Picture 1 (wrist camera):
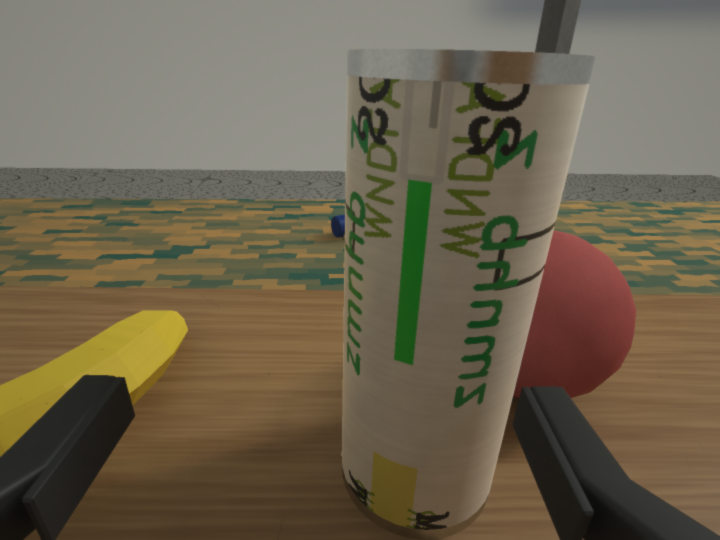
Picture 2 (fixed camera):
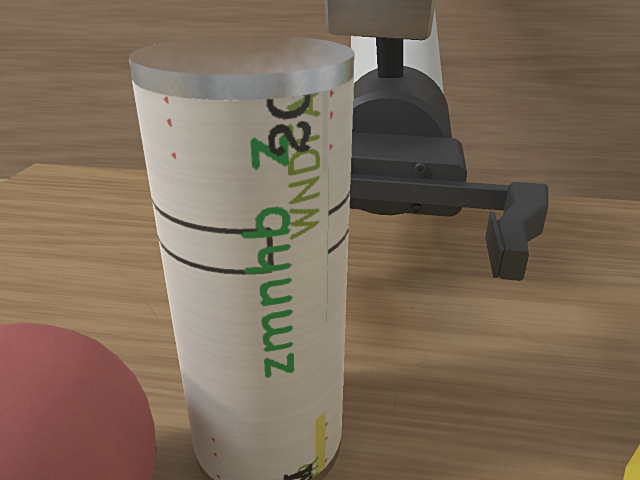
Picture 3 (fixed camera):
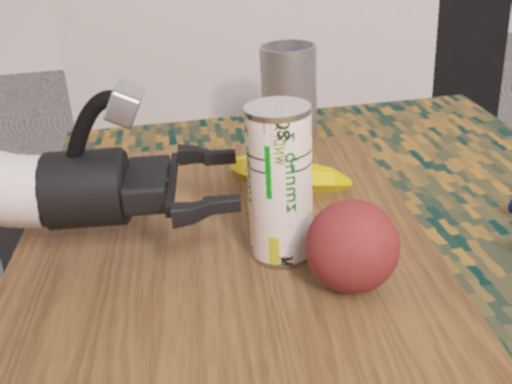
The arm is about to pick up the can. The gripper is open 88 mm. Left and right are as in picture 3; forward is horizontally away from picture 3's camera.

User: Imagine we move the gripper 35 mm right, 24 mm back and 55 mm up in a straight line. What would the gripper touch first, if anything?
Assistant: Nothing
